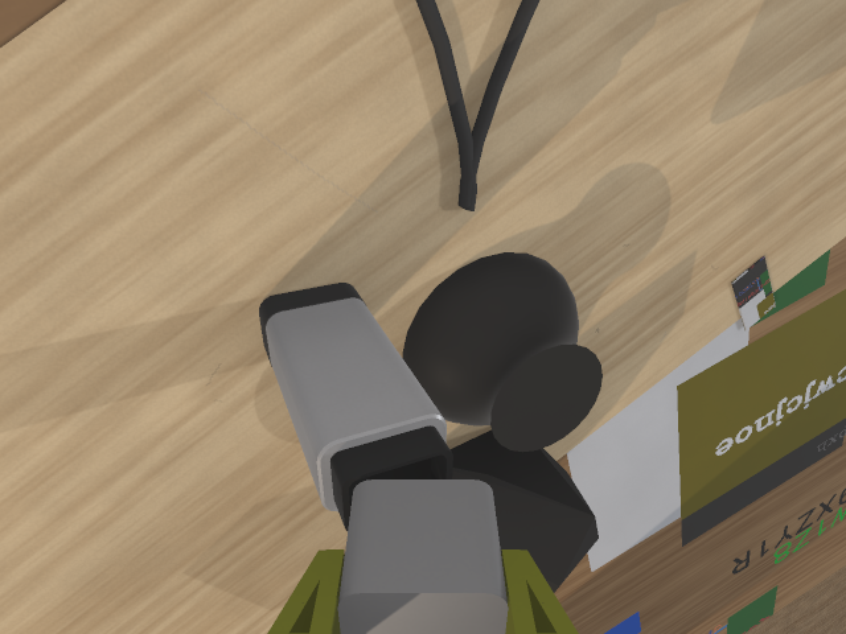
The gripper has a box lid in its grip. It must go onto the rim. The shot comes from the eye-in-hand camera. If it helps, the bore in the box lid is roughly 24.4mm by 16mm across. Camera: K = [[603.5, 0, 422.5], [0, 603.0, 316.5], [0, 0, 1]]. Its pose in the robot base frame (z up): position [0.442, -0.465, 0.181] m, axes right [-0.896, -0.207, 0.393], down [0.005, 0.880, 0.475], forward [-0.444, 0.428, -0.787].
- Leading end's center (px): (422, 512)
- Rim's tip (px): (399, 491)
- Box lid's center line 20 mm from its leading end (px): (422, 605)
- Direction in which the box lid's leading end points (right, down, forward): [0.00, -0.51, 0.86]
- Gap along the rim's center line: 6 mm
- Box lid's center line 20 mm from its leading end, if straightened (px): (468, 597)
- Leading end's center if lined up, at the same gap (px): (410, 511)
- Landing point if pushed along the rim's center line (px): (412, 493)
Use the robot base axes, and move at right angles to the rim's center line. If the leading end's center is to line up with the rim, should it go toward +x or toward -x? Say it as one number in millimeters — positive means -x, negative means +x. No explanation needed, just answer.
-3
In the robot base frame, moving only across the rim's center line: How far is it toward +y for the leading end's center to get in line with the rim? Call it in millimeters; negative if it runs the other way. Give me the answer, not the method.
-1
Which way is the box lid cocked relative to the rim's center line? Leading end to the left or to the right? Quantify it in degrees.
Right, 22°
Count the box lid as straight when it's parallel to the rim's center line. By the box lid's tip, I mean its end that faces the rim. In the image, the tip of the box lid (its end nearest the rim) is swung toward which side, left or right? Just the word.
right
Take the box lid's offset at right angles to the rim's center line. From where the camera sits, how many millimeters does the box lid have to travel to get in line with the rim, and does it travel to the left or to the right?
2 mm, to the left
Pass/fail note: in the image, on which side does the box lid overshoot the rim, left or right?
Right
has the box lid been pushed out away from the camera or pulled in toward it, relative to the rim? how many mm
pushed out away from the camera, 2 mm
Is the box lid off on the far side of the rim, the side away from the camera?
Yes
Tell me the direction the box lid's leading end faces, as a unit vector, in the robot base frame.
[-0.38, -0.08, -0.92]
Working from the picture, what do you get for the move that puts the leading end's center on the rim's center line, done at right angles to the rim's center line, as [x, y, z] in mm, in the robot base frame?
[3.0, -0.9, 0.0]
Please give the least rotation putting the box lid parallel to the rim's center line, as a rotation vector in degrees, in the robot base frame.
[5, -23, 0]
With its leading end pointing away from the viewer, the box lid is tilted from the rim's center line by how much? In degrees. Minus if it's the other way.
+8
